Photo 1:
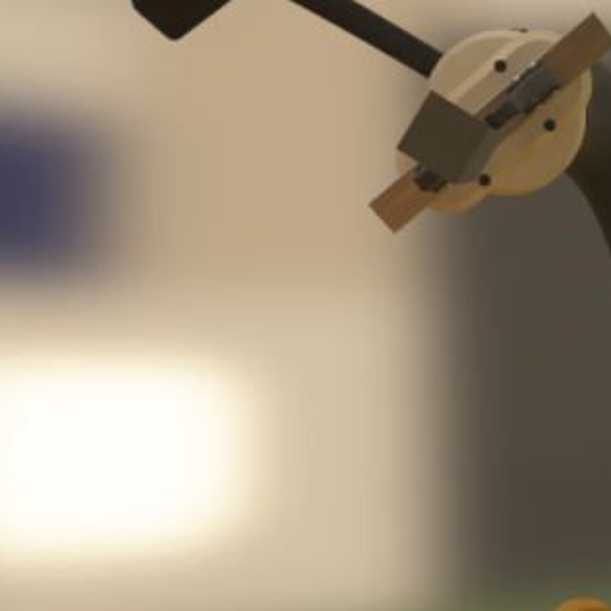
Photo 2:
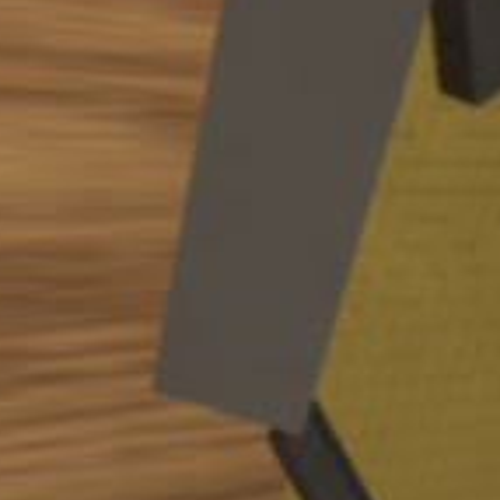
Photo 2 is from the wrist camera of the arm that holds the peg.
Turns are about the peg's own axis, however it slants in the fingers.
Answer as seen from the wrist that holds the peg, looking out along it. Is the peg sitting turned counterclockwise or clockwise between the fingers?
clockwise

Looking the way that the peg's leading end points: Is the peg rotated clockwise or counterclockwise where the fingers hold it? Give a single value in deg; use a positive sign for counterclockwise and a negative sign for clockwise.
-18.0

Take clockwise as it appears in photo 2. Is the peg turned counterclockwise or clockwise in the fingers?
clockwise
